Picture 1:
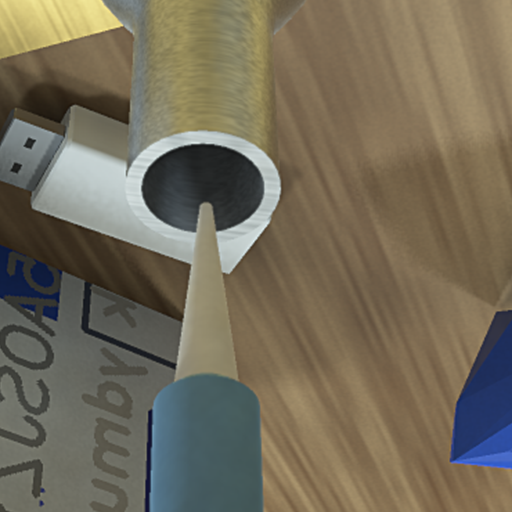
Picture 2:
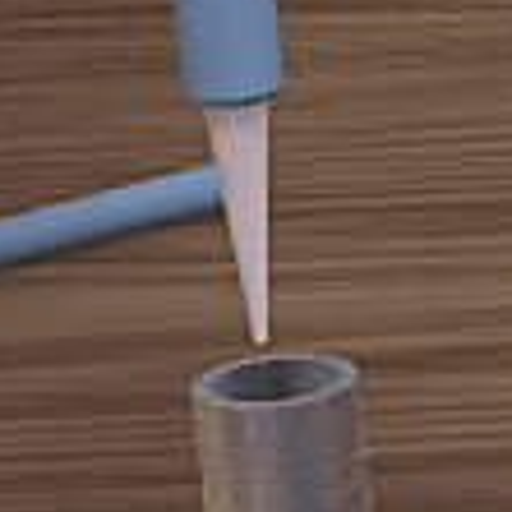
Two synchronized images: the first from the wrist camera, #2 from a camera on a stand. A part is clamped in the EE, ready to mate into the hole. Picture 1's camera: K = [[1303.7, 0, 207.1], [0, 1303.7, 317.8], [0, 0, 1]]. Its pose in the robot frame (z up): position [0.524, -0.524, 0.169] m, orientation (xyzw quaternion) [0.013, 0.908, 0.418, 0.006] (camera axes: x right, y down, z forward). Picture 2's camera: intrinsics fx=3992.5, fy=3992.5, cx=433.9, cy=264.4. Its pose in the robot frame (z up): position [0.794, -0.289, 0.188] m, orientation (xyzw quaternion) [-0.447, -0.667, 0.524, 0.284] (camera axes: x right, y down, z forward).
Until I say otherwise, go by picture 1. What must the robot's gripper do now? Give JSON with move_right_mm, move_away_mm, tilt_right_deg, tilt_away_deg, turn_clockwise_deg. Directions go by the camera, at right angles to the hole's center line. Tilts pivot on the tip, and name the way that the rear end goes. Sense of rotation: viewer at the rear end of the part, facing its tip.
{"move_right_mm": -0.3, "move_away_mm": 1.1, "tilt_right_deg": 0, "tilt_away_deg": 0, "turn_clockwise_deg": 0}
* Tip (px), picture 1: (206, 206)
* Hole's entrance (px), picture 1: (202, 189)
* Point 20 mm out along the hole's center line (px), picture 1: (202, 369)
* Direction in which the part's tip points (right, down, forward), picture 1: [0.00, -0.76, 0.65]
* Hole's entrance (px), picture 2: (274, 380)
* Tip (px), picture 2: (260, 340)
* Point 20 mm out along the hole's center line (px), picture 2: (249, 144)
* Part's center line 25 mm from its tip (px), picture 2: (228, 42)
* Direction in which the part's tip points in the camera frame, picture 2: [0.09, 0.95, 0.29]
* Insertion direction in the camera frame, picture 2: [0.09, 0.95, 0.29]
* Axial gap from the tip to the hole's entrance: 3.2 mm
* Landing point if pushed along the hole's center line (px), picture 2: (264, 378)
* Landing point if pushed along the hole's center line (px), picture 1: (206, 180)
